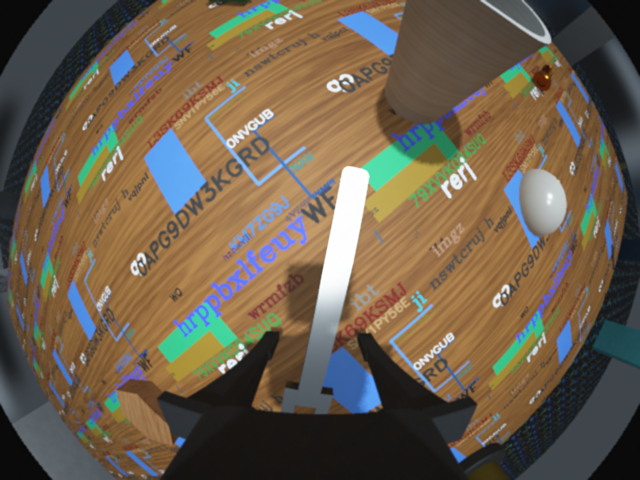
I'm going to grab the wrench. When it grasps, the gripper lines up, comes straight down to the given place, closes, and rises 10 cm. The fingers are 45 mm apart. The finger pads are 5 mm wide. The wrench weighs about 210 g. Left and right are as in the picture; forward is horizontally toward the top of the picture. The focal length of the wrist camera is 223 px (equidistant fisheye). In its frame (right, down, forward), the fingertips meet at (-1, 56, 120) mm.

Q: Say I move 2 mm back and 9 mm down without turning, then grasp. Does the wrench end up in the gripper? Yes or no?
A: Yes

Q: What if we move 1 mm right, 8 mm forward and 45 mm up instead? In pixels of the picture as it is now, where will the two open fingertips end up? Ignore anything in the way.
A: (262, 364) and (378, 366)

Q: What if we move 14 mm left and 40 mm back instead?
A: (262, 385) and (331, 389)

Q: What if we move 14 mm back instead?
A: (281, 355) and (355, 357)

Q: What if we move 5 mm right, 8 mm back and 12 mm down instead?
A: (290, 338) and (361, 338)
